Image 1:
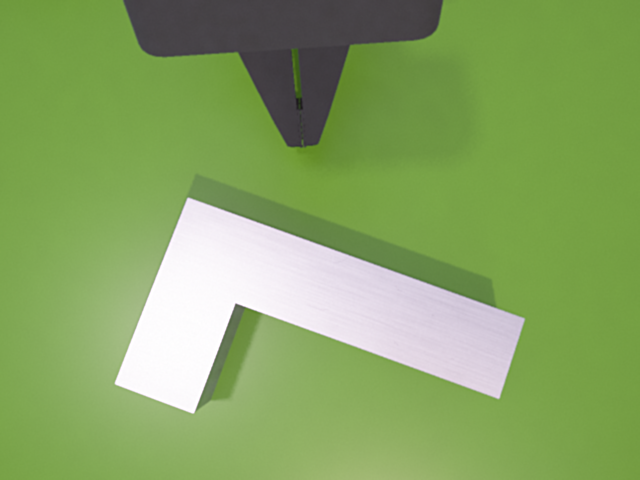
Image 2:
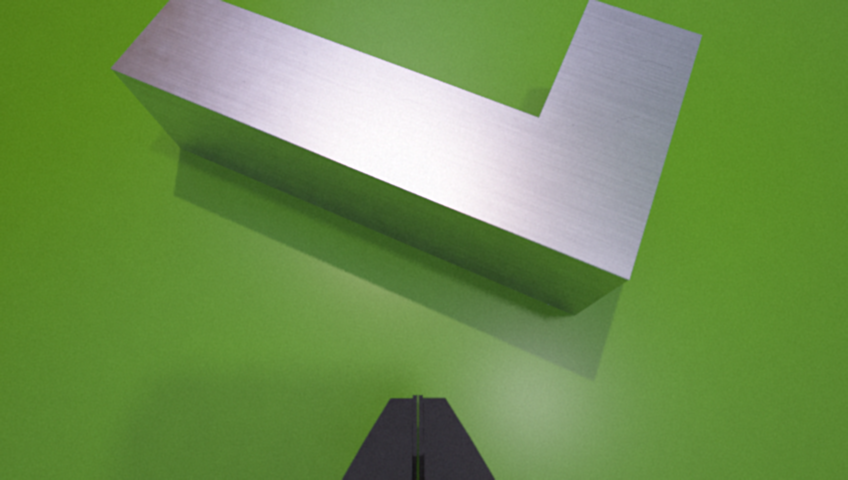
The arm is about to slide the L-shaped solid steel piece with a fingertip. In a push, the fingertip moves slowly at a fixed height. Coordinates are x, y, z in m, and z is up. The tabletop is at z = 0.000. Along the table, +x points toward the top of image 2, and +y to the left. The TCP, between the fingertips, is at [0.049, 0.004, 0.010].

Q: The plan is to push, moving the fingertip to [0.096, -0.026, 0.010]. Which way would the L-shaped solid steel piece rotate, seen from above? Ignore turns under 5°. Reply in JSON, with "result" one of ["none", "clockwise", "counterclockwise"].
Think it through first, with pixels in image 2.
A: The push goes from [417, 411] to [535, 214].
In image 2, it goes mostly up.
The center of mass is at [436, 145]. Projected to the push's height, it's at [435, 159].
The push's line passes right of the center of mass.
Pushing up, right of the center of mass, turns it counterclockwise.
Answer: {"result": "counterclockwise"}

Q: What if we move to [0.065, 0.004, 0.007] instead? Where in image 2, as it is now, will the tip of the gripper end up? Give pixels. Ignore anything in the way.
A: [418, 339]
